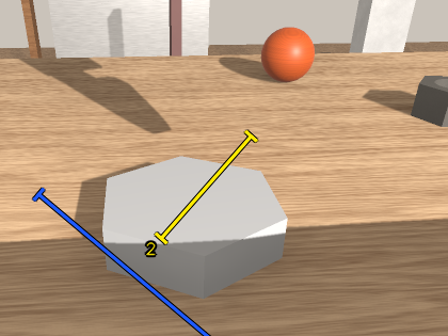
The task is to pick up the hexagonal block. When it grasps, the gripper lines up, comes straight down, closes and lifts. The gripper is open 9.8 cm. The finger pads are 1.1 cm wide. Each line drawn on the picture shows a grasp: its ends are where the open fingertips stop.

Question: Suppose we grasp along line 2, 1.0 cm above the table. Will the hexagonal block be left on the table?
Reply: Yes
